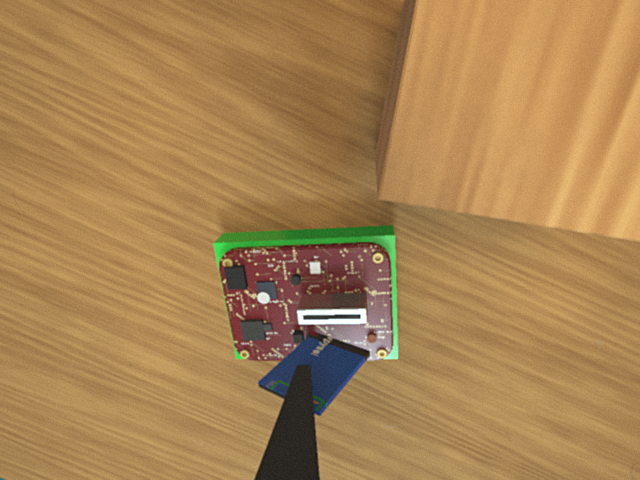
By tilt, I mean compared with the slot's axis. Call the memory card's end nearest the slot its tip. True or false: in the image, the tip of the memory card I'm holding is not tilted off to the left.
True

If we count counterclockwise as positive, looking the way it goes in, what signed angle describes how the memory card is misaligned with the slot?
-2.2°

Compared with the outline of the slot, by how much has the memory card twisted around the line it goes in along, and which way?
Clockwise, 2.2°.

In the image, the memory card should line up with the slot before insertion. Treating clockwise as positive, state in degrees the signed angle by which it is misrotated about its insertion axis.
+2.2°

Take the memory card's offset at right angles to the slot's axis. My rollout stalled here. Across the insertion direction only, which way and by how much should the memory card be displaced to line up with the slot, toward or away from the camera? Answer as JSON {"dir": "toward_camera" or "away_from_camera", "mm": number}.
{"dir": "away_from_camera", "mm": 2.5}

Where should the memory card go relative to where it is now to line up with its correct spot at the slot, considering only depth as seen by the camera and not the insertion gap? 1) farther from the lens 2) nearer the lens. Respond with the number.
1

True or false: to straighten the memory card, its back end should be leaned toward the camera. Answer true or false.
true

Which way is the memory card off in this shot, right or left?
It's off to the right.

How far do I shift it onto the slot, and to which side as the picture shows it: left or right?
5.1 mm to the left
